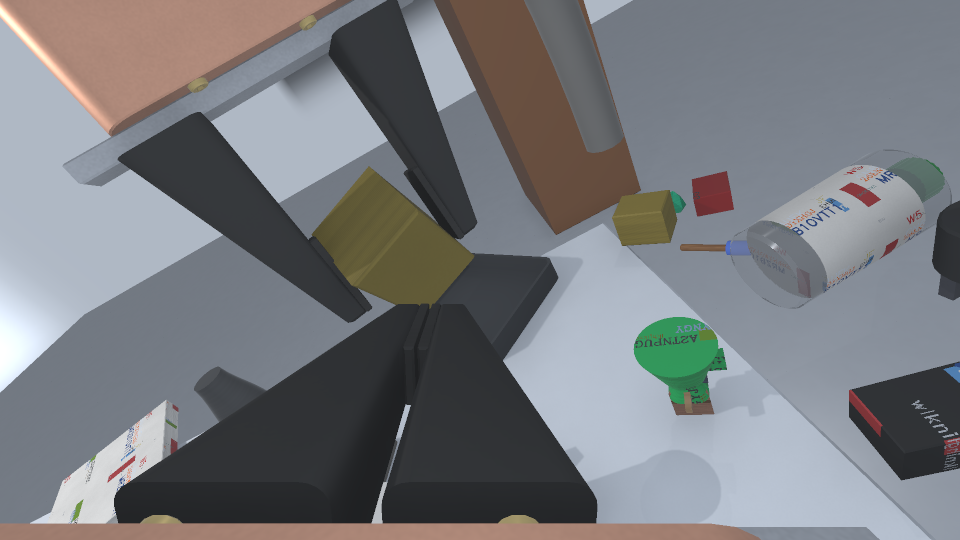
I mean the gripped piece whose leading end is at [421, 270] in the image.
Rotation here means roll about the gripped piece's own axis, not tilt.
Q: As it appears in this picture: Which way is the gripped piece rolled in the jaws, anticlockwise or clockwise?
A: anticlockwise
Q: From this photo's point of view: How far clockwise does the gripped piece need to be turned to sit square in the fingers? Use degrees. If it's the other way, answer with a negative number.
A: 18
